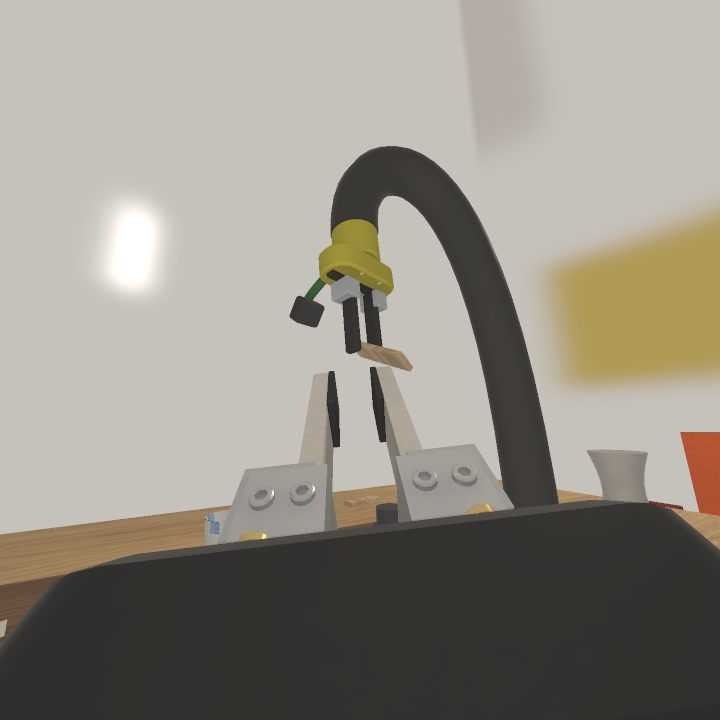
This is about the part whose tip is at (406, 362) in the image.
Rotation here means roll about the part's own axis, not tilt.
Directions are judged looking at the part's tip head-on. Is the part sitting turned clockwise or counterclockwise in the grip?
Clockwise
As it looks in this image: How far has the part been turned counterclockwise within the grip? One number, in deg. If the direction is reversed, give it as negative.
-25
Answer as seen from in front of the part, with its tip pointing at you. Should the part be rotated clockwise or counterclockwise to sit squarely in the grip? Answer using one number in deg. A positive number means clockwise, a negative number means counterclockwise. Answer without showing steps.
-25
